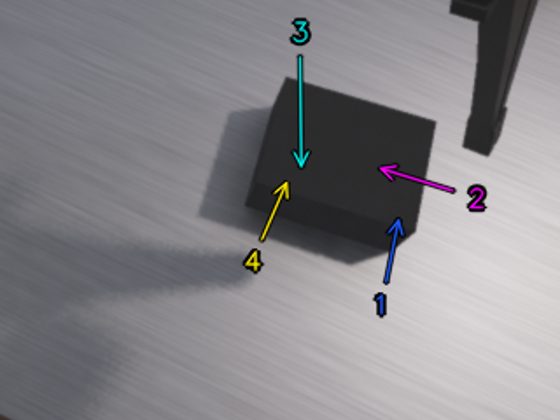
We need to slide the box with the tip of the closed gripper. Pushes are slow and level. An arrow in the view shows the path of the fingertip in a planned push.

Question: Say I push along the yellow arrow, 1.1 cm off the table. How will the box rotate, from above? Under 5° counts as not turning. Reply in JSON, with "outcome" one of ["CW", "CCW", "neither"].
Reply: {"outcome": "CW"}

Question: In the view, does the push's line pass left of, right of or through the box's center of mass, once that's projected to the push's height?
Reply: Left of it

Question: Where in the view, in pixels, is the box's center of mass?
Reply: [338, 164]

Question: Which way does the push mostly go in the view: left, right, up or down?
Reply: up

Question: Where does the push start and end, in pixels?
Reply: From [261, 239] to [286, 182]
